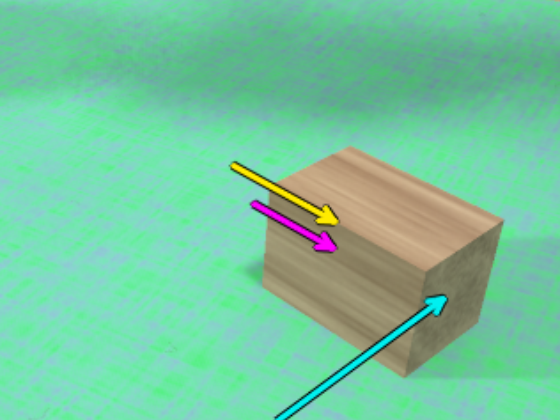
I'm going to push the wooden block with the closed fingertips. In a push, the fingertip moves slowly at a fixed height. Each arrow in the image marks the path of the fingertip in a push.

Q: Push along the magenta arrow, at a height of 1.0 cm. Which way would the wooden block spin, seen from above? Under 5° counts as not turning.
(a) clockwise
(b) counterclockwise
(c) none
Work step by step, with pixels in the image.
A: The push goes from (254, 203) to (332, 247).
In the image, it goes mostly right.
The center of mass is at (375, 255). Projected to the push's height, it's at (373, 271).
The push's line passes through the center of mass.
Pushing right, through the center of mass, slides it with almost no turn.
Answer: c
